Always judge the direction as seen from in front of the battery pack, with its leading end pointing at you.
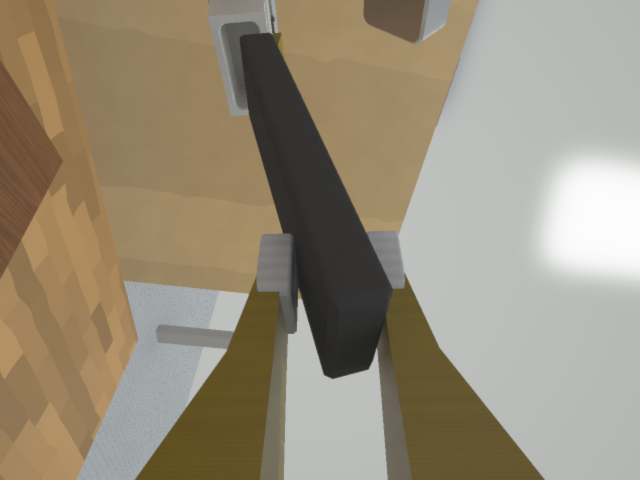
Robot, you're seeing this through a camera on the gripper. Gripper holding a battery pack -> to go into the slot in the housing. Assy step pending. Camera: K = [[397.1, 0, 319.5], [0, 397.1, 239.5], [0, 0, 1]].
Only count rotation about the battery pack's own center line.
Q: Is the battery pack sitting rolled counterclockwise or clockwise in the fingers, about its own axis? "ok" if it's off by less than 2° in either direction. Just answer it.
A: counterclockwise

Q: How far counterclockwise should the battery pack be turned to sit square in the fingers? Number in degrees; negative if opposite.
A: -3.3

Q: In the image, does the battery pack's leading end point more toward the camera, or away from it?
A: away
